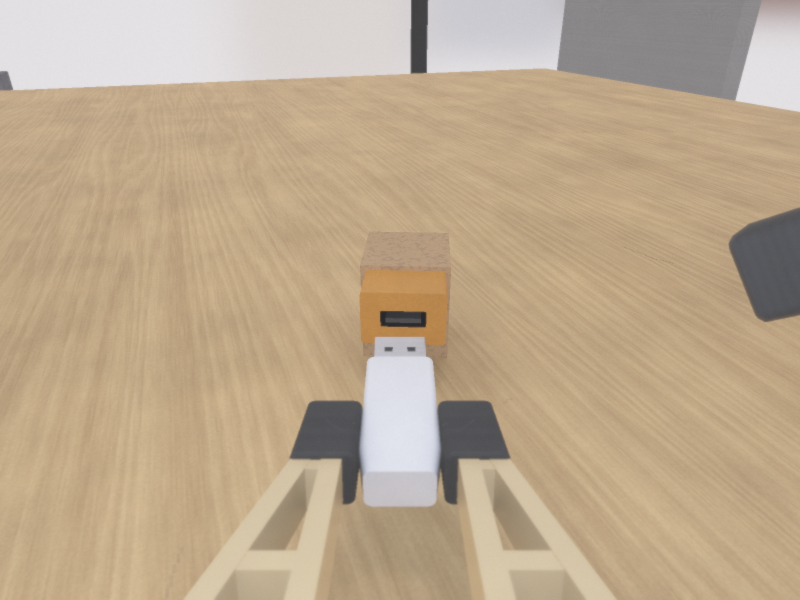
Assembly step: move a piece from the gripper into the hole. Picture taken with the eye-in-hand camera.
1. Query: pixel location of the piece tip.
(399, 344)

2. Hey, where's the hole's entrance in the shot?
(403, 319)

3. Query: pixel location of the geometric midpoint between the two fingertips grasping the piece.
(399, 422)

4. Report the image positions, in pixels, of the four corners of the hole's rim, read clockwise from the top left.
(380, 310), (426, 311), (426, 327), (380, 326)

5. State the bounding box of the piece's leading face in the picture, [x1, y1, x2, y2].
[375, 336, 424, 352]

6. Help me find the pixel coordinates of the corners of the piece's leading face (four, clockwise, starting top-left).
(375, 336), (424, 336), (424, 352), (375, 352)

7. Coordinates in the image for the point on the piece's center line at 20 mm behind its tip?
(399, 394)

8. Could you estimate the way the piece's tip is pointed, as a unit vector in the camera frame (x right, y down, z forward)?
[0.00, -0.46, 0.89]

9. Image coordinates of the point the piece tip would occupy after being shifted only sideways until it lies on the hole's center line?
(400, 351)

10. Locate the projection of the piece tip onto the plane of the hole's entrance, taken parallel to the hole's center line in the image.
(402, 312)

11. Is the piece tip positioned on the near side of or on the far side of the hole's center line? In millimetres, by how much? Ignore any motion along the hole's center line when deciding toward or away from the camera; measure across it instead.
2 mm to the near side

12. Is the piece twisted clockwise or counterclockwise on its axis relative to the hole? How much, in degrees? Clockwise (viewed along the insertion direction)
0.0°

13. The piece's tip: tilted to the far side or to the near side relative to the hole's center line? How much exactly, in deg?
0.4° to the far side

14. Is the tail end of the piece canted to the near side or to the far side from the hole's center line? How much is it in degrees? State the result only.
0.4° to the near side

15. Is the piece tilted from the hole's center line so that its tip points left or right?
Left

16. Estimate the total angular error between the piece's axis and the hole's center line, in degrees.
2.8
